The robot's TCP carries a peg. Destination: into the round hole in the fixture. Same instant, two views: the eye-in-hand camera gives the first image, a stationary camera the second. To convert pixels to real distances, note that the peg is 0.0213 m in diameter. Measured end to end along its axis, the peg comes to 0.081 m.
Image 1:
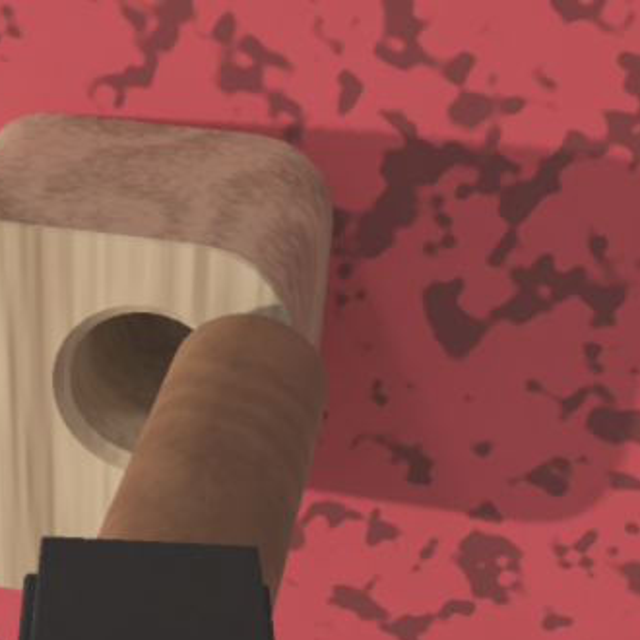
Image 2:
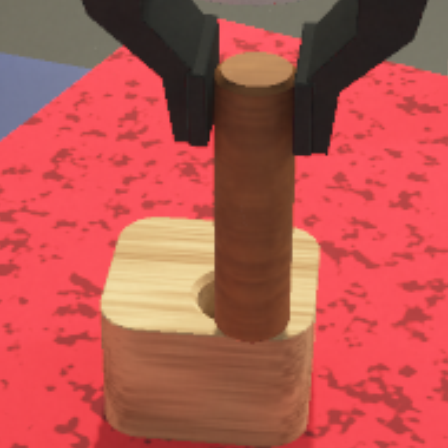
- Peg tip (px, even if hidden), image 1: x=250, y=379
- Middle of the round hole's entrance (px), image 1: x=145, y=394
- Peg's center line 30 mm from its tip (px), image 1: x=209, y=502
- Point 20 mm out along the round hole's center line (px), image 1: x=109, y=469
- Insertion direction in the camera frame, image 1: [0.24, -0.59, 0.77]
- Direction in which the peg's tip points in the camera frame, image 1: [0.23, -0.59, 0.77]
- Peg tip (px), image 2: x=251, y=322
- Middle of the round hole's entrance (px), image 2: x=236, y=294
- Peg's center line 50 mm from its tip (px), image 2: x=254, y=173
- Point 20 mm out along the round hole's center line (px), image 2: x=237, y=238
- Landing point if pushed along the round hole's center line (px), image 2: x=251, y=327
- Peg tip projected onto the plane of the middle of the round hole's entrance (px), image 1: x=253, y=372
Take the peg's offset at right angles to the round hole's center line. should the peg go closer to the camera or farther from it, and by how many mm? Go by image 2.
farther from the camera, 15.3 mm
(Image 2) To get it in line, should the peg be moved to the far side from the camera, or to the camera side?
To the far side from the camera, 15.3 mm.
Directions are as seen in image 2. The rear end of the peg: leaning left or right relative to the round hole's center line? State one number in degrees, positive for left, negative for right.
0.4
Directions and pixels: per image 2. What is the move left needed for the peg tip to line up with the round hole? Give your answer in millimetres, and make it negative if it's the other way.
4.5
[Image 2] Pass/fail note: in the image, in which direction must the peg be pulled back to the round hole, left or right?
Left
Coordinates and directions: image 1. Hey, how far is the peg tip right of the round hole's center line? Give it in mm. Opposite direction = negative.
12.6
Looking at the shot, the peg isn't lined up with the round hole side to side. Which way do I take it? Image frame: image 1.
Left
